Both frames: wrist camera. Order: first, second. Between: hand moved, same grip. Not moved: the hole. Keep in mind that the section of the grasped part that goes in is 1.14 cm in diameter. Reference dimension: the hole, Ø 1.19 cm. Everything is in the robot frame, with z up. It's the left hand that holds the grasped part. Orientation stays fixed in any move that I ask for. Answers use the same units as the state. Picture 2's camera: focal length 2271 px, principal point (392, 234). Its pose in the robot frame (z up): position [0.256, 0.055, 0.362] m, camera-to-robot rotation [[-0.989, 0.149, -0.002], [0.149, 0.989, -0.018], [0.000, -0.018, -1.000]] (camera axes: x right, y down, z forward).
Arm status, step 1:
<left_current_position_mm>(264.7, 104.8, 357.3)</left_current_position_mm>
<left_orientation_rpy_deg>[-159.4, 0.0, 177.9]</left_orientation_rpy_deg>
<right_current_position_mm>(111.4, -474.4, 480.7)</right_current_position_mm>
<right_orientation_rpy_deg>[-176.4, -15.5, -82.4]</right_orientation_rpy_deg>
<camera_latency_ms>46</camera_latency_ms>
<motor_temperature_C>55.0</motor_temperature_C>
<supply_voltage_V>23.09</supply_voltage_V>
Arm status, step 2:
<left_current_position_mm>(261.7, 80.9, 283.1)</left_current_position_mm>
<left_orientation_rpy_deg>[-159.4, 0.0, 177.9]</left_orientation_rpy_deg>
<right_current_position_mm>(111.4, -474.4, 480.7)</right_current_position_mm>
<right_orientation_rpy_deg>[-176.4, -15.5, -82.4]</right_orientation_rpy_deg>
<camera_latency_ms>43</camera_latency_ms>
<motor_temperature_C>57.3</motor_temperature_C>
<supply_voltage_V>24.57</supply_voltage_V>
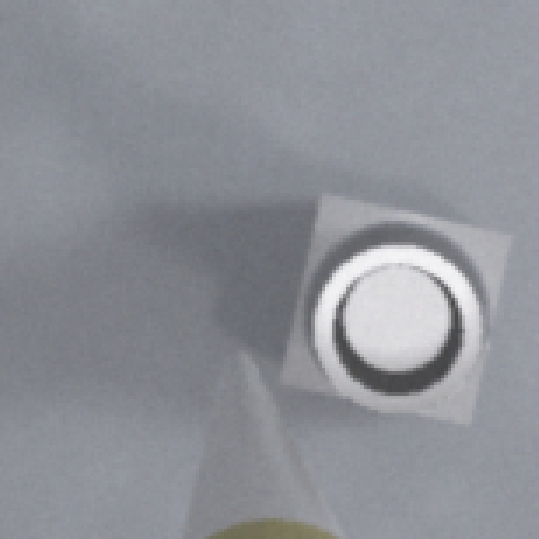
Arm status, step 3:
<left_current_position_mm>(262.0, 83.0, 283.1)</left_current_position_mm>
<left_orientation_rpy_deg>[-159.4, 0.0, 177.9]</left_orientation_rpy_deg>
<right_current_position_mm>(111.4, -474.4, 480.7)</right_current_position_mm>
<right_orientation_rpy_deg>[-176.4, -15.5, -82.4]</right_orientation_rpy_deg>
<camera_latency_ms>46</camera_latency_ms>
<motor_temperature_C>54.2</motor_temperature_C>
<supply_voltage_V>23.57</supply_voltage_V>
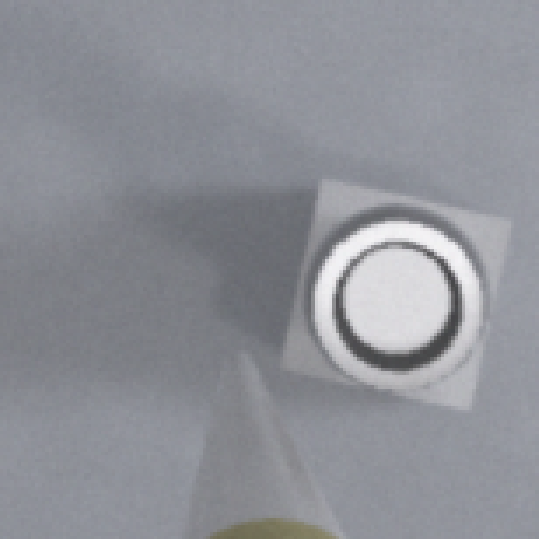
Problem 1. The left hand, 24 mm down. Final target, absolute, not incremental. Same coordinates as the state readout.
(262.0, 83.0, 259.1)
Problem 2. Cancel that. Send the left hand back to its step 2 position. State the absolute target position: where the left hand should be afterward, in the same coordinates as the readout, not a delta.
(261.7, 80.9, 283.1)
